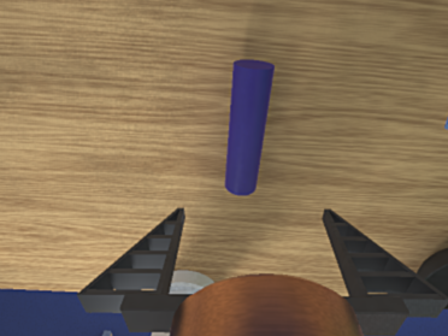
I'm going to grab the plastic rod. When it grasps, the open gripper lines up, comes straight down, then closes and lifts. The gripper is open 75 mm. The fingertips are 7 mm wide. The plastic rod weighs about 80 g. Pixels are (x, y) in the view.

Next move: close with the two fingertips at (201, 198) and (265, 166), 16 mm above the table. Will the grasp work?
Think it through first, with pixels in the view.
Way in: clear.
The fingers overlap it by 15 mm from their tips.
They meet a corner or a slope.
That's too steep for friction to hold.
Answer: No
